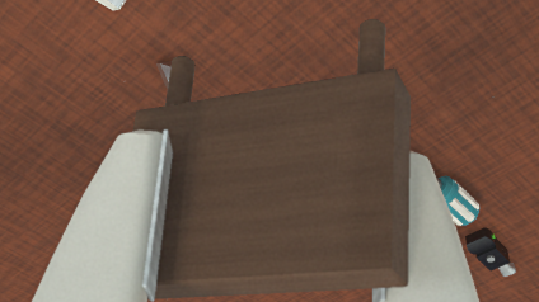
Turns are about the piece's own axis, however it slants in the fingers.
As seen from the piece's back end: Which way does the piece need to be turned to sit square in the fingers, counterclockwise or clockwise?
Clockwise
